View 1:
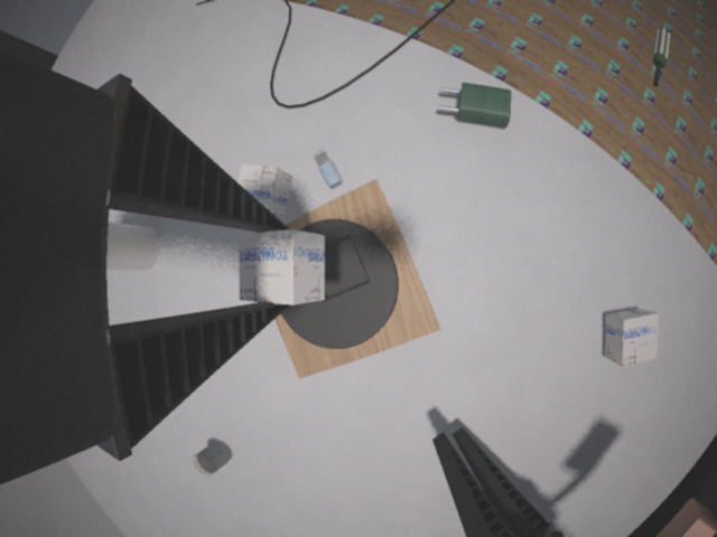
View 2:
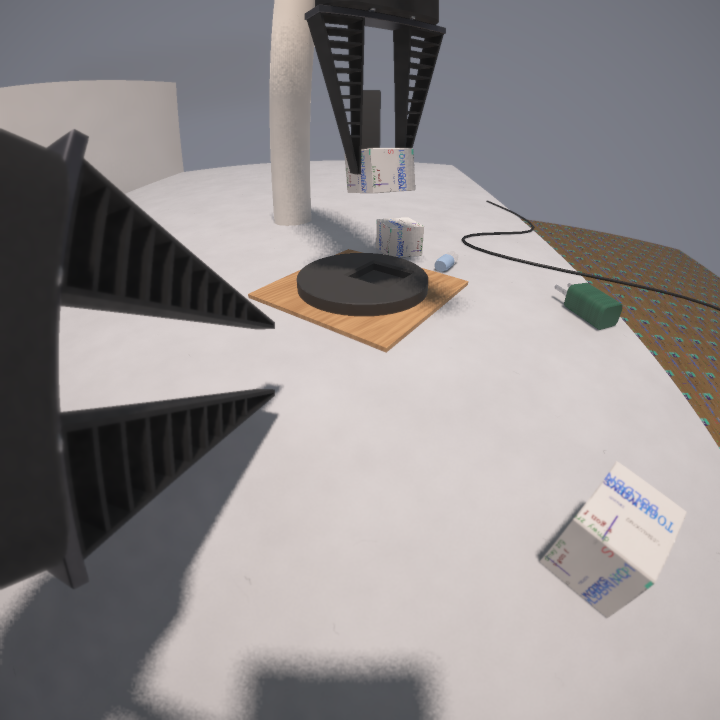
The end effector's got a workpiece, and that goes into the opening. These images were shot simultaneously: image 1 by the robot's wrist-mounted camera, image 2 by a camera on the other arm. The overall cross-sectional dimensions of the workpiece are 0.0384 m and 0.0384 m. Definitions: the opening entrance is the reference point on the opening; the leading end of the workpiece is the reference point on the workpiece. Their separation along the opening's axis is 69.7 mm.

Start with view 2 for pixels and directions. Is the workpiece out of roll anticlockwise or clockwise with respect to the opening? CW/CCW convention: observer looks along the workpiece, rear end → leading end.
Clockwise
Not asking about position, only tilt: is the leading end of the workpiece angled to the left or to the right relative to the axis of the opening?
Right
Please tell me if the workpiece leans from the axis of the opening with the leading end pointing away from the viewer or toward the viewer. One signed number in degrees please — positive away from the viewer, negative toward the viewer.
-7
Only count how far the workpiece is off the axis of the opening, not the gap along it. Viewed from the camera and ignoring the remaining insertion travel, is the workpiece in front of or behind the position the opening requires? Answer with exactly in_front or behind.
behind
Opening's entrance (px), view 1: (336, 267)
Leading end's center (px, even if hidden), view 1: (297, 267)
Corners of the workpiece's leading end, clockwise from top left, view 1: (274, 239), (323, 236), (323, 298), (274, 295)
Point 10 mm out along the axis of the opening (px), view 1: (332, 267)
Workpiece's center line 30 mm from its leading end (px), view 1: (267, 267)
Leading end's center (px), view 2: (380, 191)
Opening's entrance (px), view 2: (379, 273)
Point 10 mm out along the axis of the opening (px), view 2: (380, 262)
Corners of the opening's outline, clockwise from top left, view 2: (346, 274), (373, 261), (412, 271), (387, 286)
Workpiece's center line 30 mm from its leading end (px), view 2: (378, 154)
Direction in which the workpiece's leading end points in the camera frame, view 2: [0.07, 0.88, 0.47]
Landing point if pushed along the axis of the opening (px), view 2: (378, 272)
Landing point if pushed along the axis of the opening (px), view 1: (334, 267)
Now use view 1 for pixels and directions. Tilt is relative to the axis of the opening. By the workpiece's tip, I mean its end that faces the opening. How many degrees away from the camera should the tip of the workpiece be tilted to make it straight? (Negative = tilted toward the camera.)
8°
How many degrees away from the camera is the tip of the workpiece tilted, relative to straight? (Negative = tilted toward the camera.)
-8°
